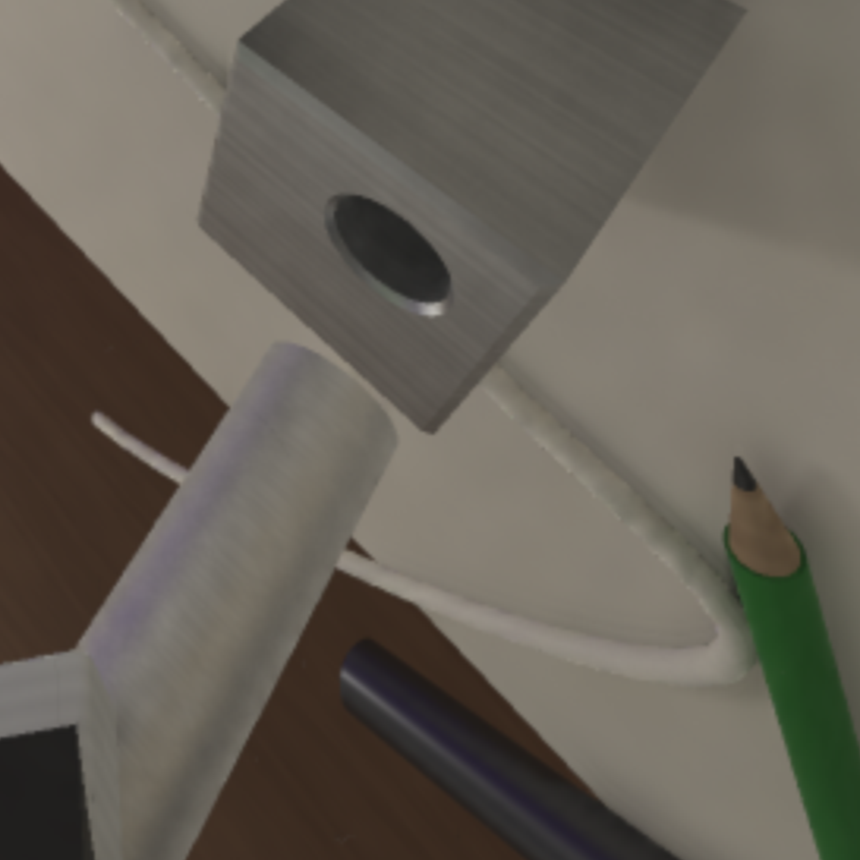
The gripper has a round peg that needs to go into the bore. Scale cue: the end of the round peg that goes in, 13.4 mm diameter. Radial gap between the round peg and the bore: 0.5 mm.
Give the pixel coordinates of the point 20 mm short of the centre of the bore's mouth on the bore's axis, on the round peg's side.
[278, 381]
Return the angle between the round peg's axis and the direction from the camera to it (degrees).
69°
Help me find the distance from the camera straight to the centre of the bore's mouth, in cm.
11.7 cm
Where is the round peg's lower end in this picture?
[330, 395]
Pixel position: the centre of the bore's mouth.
[385, 254]
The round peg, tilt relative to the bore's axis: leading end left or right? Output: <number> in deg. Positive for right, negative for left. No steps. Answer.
-7
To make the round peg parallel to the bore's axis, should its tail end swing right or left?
Left
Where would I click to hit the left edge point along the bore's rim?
[332, 208]
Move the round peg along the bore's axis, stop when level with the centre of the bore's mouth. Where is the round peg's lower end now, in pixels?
[437, 260]
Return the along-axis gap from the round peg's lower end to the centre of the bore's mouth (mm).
19.8 mm
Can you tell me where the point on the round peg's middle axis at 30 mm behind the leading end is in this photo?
[143, 717]
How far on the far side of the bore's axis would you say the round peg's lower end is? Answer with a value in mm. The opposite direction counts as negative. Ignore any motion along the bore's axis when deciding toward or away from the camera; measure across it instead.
-6.1
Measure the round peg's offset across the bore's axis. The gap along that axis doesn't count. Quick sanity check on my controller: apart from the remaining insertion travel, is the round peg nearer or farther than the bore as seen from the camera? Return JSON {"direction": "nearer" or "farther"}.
{"direction": "nearer"}
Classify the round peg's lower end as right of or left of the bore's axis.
Right
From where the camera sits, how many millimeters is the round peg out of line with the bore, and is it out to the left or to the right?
4.2 mm, to the right
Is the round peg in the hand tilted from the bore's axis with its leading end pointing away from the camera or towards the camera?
Towards
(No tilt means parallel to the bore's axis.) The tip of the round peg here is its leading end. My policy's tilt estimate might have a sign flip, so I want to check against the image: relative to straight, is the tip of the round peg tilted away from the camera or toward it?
The tip is tilted toward the camera.
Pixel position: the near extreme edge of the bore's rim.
[406, 226]
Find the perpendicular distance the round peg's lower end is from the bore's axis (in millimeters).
7.4 mm
